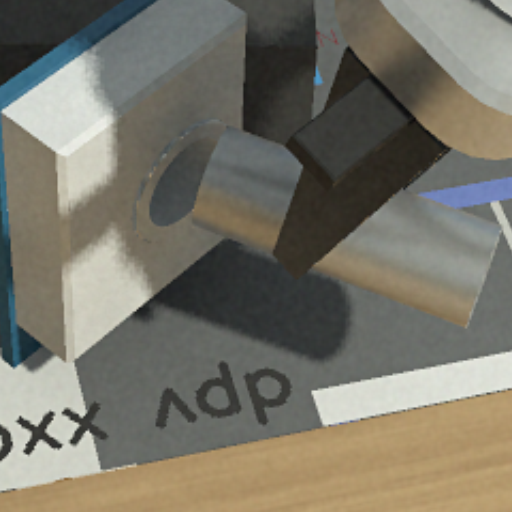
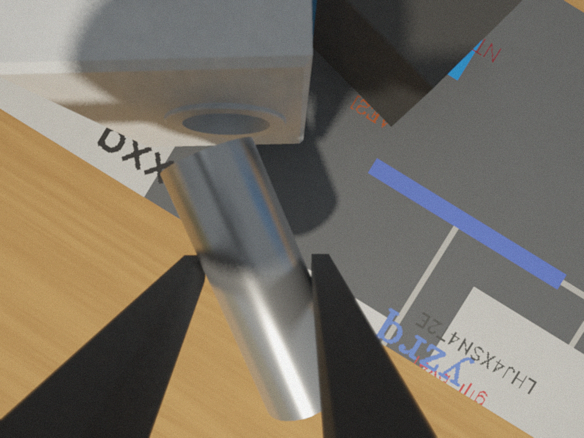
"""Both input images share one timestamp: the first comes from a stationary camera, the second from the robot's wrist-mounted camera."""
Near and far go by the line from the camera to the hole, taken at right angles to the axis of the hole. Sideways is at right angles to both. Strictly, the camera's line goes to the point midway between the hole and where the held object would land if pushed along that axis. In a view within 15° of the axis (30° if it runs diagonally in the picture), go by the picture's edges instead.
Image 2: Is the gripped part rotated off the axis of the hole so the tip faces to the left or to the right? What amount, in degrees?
22 deg left
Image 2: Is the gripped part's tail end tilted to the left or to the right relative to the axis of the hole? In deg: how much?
22 deg right
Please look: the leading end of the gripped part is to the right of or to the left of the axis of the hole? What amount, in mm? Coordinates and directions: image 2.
6.4 mm left
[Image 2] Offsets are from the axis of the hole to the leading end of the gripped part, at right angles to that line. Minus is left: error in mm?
-6.4 mm
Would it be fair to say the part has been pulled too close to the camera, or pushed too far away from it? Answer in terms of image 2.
pulled
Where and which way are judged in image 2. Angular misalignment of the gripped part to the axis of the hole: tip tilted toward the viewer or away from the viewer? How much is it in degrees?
1 deg toward
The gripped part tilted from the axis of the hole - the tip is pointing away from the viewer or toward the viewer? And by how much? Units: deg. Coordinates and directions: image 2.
1 deg toward
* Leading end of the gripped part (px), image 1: (212, 175)
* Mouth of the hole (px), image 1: (185, 182)
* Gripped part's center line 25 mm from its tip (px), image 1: (295, 206)
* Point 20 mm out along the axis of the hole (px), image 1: (236, 218)
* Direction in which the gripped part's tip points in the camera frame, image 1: [-0.93, -0.33, 0.17]
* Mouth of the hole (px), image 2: (227, 125)
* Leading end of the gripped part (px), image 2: (207, 156)
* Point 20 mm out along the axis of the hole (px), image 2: (228, 182)
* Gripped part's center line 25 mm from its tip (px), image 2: (240, 231)
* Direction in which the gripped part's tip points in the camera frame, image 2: [-0.39, -0.92, -0.09]
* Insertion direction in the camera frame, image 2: [-0.02, -1.00, -0.01]
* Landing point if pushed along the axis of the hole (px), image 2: (206, 112)
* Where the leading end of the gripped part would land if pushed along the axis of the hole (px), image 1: (178, 151)
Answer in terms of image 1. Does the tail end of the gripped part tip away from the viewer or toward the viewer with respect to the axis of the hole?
Away
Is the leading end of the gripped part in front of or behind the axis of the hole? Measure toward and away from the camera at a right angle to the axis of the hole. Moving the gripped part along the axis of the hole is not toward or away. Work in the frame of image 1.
In front
